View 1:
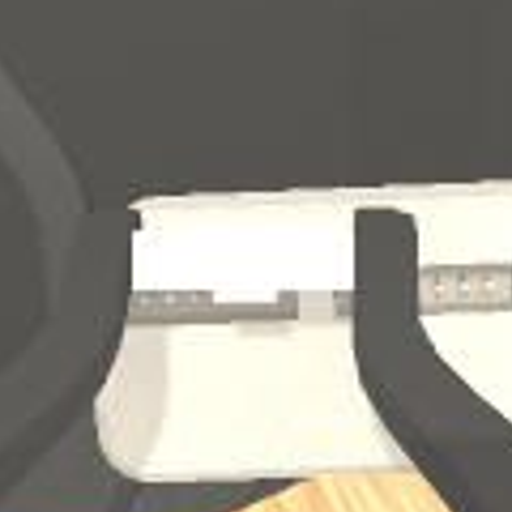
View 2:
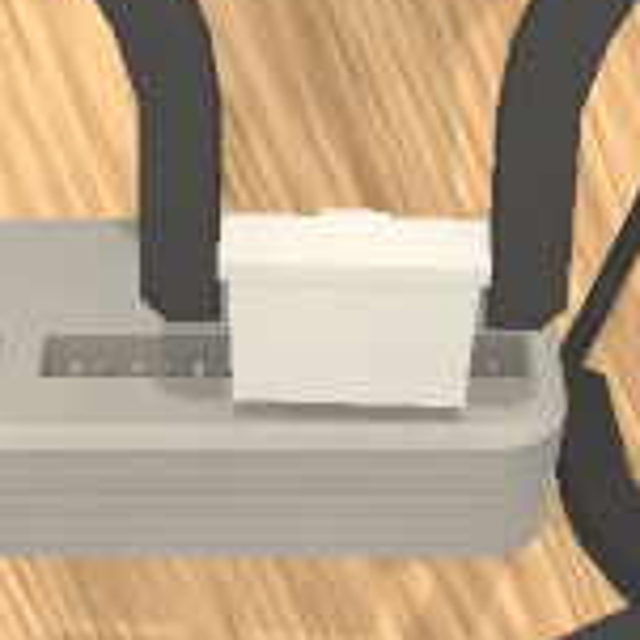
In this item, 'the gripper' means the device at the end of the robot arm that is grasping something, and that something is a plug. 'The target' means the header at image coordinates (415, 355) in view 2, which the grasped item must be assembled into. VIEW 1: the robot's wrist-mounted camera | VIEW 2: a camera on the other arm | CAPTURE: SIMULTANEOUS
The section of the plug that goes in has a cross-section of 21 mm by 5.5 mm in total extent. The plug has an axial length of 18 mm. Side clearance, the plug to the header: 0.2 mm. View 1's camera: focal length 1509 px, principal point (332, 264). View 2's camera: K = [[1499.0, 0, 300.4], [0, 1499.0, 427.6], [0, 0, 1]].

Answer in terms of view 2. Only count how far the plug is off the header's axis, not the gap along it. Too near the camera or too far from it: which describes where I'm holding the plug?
Too near the camera.
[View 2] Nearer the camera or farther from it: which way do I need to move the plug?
Farther from it.
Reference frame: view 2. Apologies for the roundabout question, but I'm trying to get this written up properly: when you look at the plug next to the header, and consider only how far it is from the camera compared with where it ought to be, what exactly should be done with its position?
Move it farther from the camera
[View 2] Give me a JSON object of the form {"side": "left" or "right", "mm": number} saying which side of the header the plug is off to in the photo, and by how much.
{"side": "left", "mm": 6.2}
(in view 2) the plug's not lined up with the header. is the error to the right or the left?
to the left
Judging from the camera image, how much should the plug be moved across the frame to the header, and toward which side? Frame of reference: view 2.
6.2 mm toward the right
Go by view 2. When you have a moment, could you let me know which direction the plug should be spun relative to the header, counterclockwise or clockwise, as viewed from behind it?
Counterclockwise
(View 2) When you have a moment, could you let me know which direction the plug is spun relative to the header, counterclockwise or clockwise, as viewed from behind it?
Clockwise
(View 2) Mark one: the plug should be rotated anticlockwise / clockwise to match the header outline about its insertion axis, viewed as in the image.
anticlockwise
